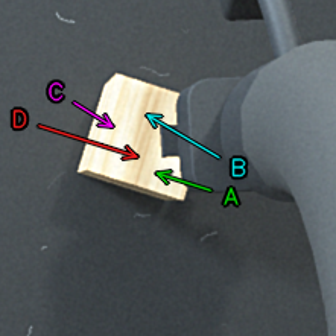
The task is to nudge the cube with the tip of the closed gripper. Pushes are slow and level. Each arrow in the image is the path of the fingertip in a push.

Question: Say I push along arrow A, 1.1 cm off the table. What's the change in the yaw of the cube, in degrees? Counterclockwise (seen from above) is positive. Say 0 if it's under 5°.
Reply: -22
